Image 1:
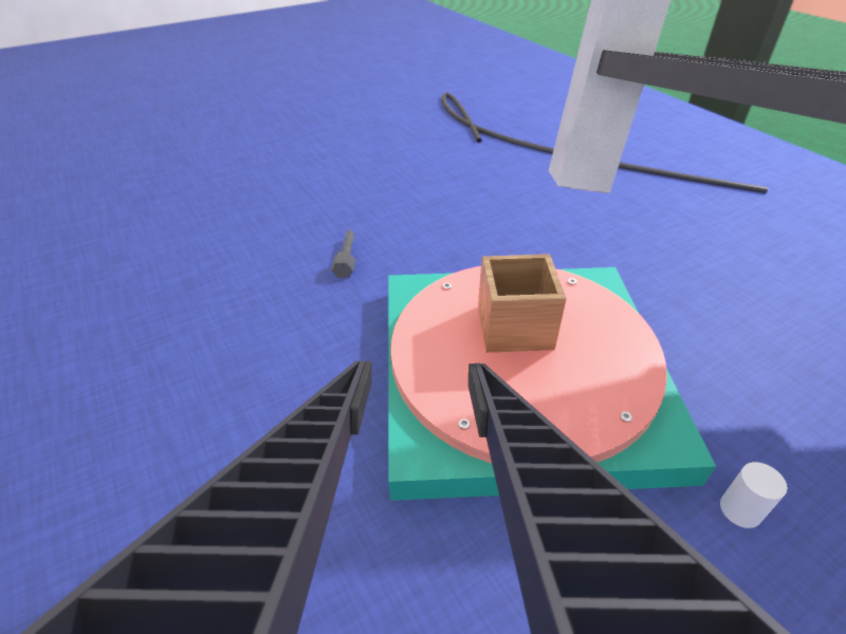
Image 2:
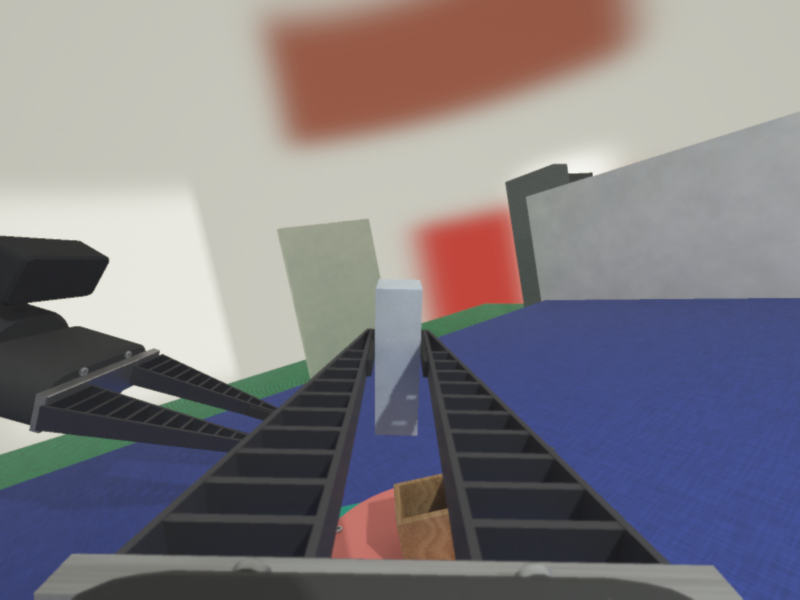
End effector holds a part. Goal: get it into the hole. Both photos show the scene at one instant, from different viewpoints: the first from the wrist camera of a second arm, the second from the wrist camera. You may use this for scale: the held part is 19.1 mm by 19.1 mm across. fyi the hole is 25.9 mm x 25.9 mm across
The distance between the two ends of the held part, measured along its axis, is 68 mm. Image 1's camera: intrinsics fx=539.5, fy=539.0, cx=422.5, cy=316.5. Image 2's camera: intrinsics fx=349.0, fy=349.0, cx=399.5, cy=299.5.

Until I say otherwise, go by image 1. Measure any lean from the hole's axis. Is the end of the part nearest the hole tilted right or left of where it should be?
left
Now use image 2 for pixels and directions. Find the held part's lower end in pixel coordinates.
[396, 423]
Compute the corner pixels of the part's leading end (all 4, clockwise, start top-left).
[378, 412], [414, 413], [416, 435], [375, 435]
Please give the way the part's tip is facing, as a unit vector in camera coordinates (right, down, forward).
[-0.02, 0.97, 0.24]
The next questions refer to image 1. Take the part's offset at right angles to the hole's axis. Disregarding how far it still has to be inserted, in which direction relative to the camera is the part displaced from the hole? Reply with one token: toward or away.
toward
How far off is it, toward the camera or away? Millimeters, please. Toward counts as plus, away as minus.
+2.0 mm
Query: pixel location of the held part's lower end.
[577, 182]
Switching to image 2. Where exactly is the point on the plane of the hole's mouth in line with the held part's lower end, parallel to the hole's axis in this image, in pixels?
[415, 517]
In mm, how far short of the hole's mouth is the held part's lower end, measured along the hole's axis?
49.0 mm
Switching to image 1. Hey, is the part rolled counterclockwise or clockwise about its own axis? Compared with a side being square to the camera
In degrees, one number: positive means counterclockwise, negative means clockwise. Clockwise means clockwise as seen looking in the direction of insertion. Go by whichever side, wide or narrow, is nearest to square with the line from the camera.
17
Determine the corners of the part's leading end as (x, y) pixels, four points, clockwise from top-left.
[549, 172], [595, 178], [607, 193], [558, 186]
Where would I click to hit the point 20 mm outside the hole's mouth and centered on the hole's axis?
[527, 238]
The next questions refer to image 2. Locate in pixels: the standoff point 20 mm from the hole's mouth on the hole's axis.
[417, 461]
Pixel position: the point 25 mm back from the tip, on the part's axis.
[397, 375]
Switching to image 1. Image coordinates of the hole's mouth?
[522, 275]
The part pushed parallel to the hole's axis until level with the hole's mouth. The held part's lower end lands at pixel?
[556, 284]
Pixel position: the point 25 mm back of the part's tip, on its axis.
[597, 113]
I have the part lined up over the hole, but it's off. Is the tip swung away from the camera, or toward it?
Toward the camera.
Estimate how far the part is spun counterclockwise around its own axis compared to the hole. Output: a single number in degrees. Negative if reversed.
-5
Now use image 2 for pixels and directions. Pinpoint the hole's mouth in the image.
[424, 495]
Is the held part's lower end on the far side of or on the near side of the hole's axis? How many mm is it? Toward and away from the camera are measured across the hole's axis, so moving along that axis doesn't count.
13.9 mm to the near side
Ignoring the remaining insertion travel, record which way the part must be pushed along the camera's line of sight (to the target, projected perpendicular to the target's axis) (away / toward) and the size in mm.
Away, 13.9 mm
